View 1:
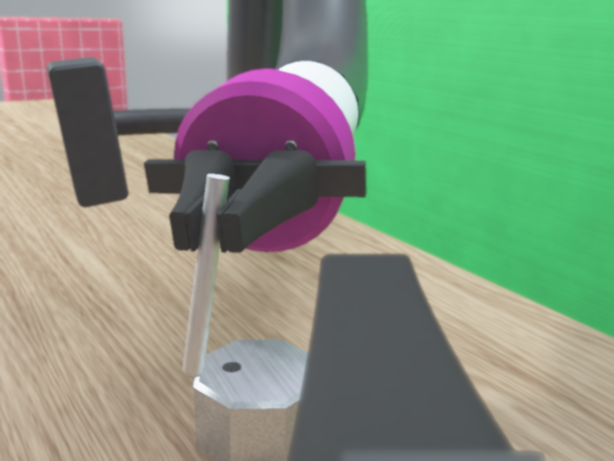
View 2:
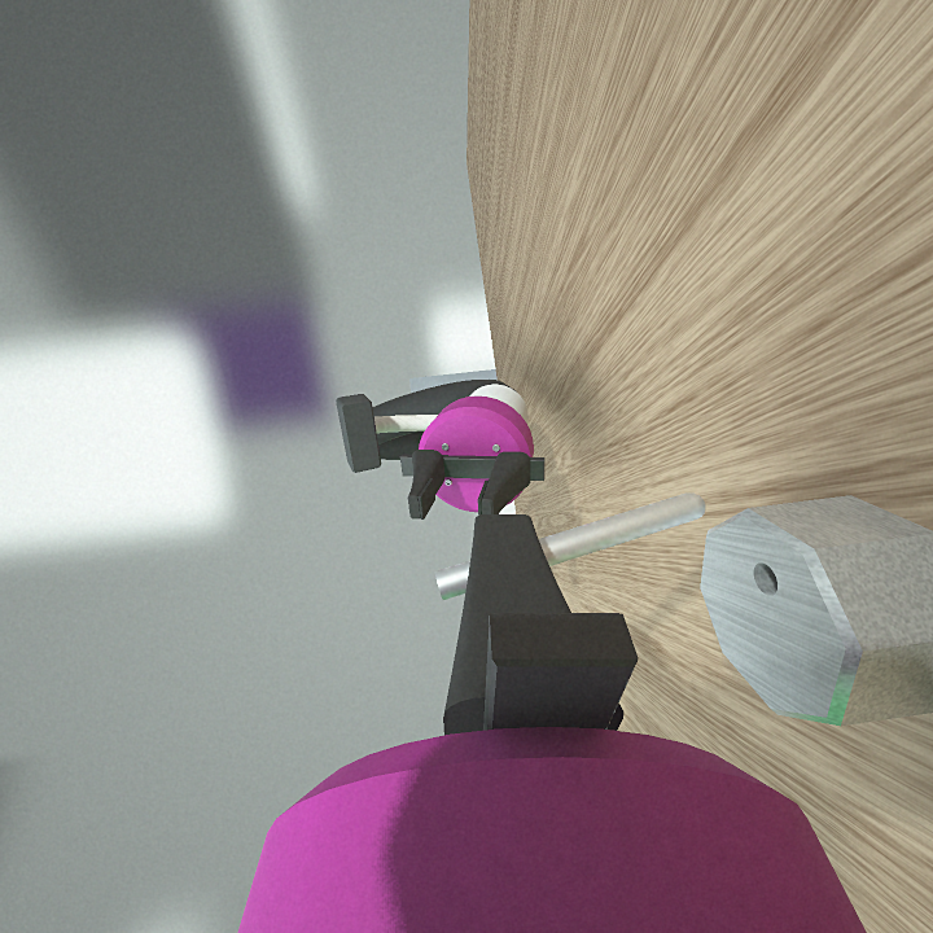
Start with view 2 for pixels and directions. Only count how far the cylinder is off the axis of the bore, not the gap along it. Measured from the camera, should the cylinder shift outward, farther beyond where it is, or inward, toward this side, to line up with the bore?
Inward

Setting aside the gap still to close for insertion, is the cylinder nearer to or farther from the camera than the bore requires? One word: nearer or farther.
farther

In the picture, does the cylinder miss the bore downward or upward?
It misses upward in the picture.

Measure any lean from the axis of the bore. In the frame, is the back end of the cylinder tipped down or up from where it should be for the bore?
down

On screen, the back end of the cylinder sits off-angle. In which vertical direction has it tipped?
Down
